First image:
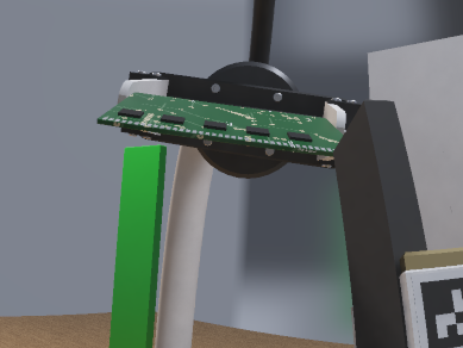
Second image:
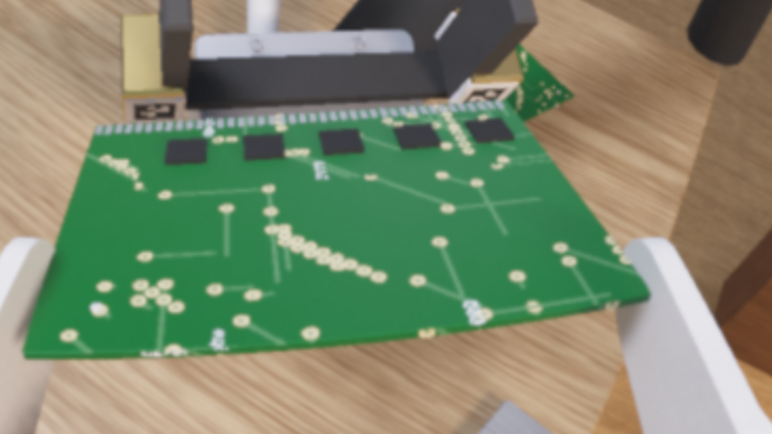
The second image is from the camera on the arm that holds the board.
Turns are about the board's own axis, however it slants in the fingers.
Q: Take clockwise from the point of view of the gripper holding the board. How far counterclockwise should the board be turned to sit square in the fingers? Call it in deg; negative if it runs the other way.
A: -1
